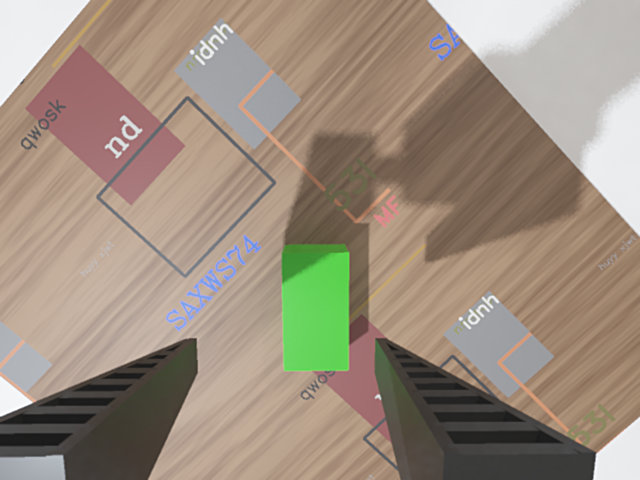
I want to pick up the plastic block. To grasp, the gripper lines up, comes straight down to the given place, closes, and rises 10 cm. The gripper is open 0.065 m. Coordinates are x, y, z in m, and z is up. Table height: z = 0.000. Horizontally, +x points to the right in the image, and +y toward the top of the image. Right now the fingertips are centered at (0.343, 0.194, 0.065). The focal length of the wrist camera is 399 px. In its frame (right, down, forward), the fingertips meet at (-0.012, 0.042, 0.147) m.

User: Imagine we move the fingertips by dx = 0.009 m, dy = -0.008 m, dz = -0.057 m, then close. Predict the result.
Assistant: It's held firmly, and lifts cleanly.

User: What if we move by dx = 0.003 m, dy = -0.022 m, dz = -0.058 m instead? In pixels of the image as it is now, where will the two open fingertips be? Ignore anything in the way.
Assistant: (238, 347) and (363, 347)
